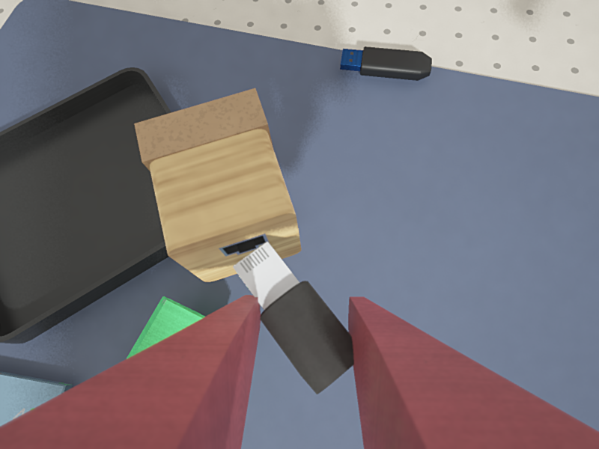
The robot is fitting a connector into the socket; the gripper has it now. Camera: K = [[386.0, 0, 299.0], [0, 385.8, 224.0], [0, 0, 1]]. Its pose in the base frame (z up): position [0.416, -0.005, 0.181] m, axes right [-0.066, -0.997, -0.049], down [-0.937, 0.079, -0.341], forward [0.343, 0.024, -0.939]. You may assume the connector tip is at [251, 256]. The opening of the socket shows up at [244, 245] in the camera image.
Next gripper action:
Swing the connector's back end 19.9° left, pivoting on its tip. Roll it 2.3° counterclockwise, as seen from its back end. Shift the connector 0.9 mm left and 2.1 mm farther from the camera. Then push it straight in.

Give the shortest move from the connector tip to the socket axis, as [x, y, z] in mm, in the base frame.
[-0.3, 1.1, -2.0]

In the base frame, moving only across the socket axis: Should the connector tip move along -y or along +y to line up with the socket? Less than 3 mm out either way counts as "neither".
neither

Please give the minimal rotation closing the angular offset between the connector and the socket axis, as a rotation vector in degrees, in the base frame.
[0, 1, -20]

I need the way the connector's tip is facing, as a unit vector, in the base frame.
[0.83, 0.56, 0.01]

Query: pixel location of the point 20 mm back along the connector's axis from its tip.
[294, 314]

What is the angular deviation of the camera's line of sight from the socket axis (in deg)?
70.7

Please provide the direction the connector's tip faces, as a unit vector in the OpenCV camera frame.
[-0.61, -0.74, 0.29]

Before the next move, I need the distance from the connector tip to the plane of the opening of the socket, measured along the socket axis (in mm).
4.6

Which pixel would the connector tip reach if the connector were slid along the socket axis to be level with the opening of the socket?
[247, 242]

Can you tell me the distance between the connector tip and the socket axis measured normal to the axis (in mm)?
2.2
